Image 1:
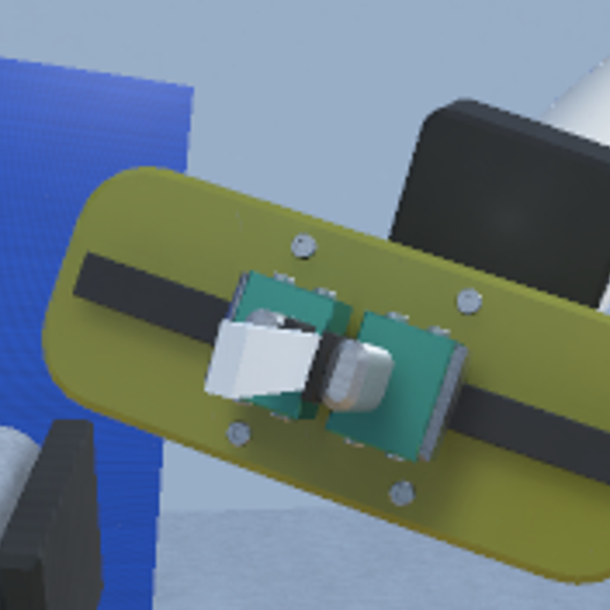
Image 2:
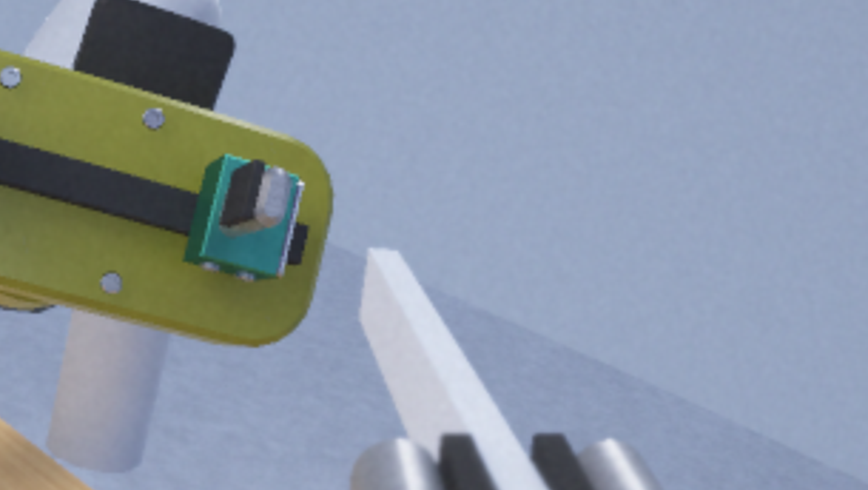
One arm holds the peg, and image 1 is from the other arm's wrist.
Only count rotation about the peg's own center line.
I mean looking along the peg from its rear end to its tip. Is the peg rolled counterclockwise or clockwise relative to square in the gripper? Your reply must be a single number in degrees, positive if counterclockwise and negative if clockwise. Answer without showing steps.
-5

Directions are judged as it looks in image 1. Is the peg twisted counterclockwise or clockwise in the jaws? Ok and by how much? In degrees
Counterclockwise, 5°

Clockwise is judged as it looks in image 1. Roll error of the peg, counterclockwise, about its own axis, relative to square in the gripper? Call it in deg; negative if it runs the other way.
+5
